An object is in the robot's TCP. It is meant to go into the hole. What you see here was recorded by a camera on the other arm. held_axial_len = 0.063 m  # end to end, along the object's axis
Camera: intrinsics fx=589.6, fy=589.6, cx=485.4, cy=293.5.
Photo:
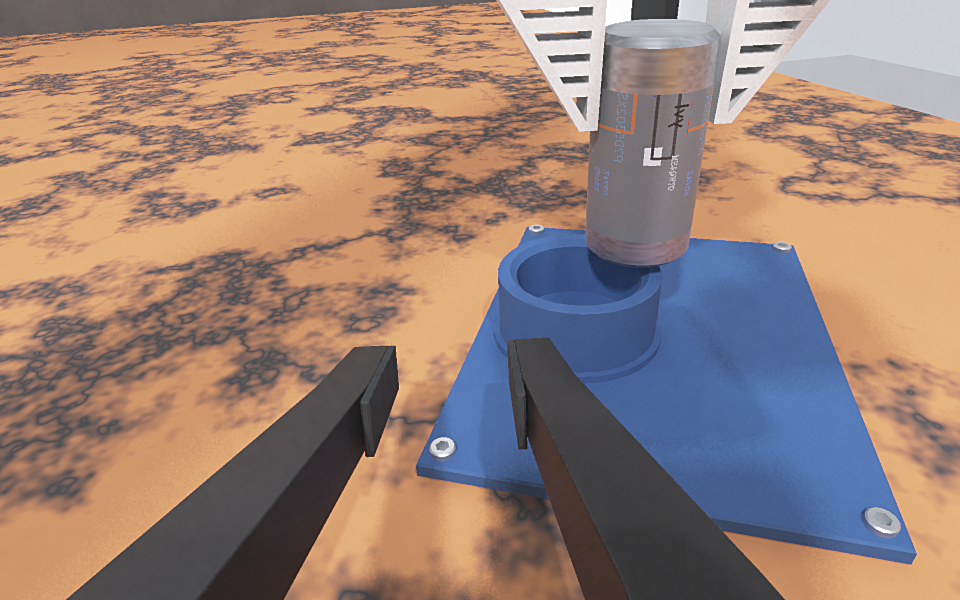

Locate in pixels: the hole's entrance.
[578, 268]
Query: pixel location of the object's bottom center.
[635, 245]
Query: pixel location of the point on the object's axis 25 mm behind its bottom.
[643, 169]
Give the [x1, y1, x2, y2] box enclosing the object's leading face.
[591, 225, 680, 267]
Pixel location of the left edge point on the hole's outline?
[517, 264]
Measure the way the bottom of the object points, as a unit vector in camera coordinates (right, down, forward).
[0.05, 0.84, 0.55]
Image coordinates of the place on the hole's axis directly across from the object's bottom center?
[579, 257]
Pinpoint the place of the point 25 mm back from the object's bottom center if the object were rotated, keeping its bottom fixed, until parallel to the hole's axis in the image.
[643, 168]
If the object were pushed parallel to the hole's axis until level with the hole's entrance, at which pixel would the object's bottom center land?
[634, 256]
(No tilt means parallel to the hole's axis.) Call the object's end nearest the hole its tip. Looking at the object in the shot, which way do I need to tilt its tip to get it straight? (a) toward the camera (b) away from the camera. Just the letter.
a
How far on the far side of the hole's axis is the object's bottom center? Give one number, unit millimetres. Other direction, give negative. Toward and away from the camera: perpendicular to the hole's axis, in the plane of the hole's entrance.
10.6
